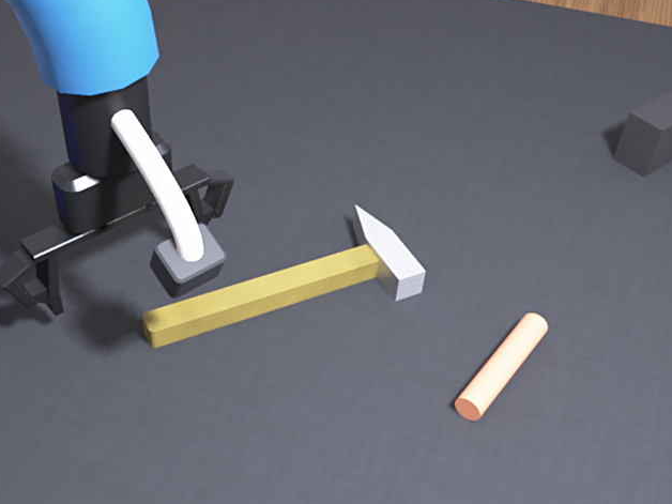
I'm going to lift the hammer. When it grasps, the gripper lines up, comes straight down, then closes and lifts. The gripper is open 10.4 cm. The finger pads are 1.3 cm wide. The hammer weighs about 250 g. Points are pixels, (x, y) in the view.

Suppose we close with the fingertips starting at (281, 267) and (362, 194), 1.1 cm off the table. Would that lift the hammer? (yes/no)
no
